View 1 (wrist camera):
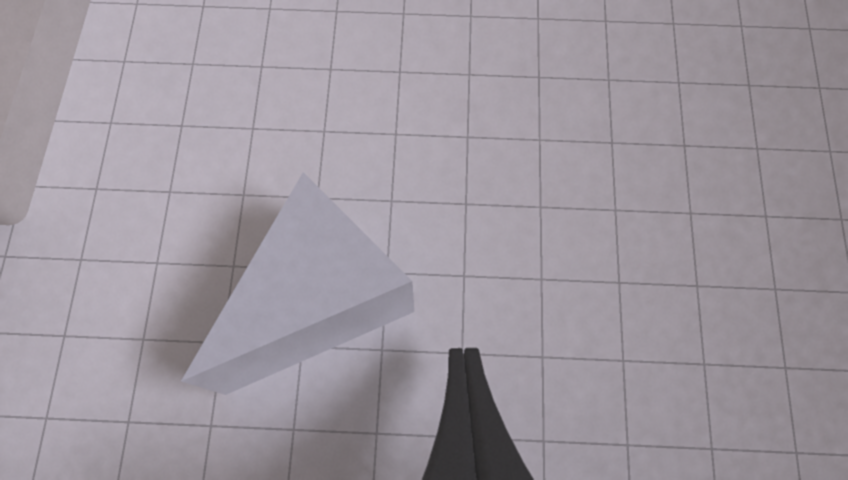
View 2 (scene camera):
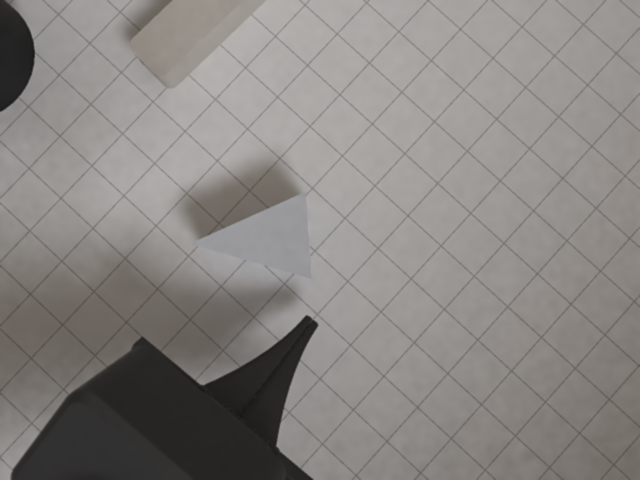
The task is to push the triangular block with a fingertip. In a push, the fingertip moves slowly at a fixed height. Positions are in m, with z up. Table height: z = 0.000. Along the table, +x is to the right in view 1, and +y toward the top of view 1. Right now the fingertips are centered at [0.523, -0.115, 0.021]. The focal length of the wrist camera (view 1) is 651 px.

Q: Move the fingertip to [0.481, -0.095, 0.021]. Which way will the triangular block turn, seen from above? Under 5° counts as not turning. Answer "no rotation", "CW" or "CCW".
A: CCW

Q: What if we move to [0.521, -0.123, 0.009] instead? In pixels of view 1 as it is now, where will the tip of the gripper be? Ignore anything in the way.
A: [454, 393]

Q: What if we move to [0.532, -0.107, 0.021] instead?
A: [498, 324]
